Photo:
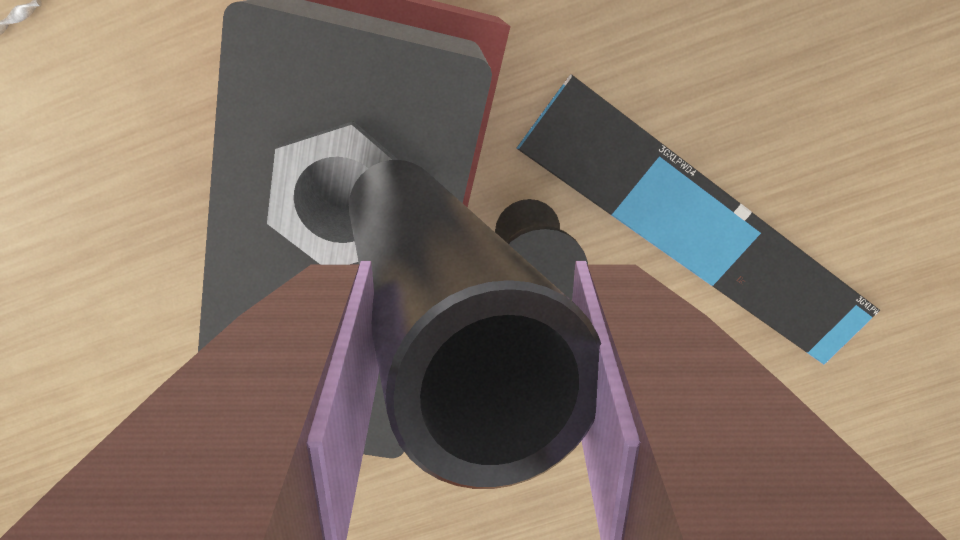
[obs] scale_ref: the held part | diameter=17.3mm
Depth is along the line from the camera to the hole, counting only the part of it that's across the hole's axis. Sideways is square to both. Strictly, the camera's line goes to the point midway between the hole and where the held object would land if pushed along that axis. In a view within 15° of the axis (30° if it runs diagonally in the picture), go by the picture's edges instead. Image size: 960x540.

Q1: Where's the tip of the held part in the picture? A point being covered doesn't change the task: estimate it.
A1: (396, 206)
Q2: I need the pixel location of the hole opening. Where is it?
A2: (339, 201)
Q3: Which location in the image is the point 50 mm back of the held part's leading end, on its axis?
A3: (440, 284)
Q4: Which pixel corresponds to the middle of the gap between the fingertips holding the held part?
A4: (473, 314)
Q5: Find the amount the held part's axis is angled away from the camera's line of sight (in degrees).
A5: 12 deg
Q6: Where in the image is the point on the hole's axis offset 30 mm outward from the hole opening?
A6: (313, 260)
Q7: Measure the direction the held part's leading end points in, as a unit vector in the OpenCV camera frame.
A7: [-0.22, -0.27, 0.94]
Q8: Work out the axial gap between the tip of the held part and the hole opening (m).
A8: 0.009 m
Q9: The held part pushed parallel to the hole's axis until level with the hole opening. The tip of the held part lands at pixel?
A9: (398, 192)
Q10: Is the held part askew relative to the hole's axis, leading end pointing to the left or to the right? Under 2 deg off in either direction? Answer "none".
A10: Left
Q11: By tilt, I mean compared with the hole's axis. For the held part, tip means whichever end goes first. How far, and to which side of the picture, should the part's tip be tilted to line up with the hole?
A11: 6° to the right
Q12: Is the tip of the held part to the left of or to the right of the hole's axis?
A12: Right
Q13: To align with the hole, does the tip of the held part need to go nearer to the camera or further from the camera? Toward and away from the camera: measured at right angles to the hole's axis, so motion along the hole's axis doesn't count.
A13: Further
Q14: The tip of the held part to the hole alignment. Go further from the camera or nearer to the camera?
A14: Further
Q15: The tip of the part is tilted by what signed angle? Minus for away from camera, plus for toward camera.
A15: -11°
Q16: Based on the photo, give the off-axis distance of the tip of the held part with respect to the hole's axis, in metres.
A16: 0.012 m
